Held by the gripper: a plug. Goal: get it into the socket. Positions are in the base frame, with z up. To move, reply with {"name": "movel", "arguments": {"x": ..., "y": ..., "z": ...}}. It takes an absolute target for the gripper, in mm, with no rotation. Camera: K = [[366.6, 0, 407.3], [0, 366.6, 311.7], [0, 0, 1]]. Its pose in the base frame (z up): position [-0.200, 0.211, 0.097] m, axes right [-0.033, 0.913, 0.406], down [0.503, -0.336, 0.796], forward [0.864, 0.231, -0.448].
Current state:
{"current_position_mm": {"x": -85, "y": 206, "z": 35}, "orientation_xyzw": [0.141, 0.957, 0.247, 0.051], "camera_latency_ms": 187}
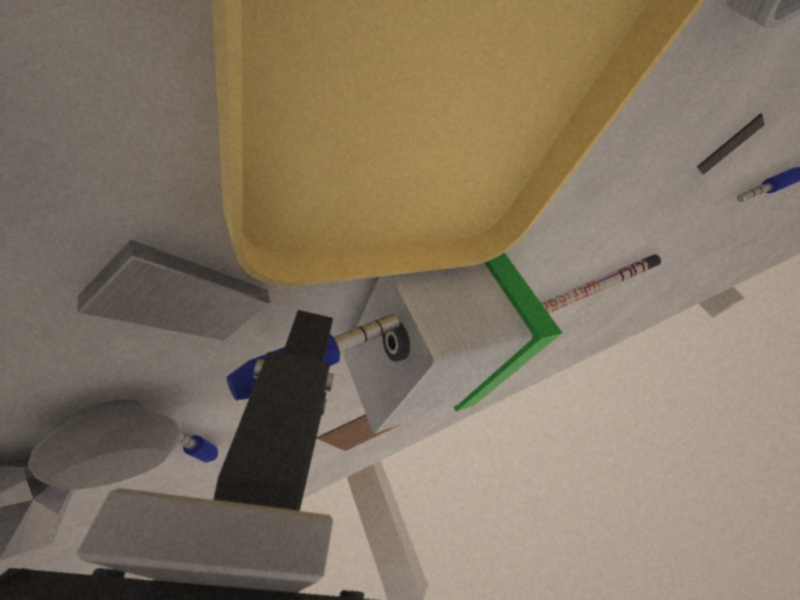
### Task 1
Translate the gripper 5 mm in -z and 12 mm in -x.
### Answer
{"name": "movel", "arguments": {"x": -97, "y": 206, "z": 30}}

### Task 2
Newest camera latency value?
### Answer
187 ms
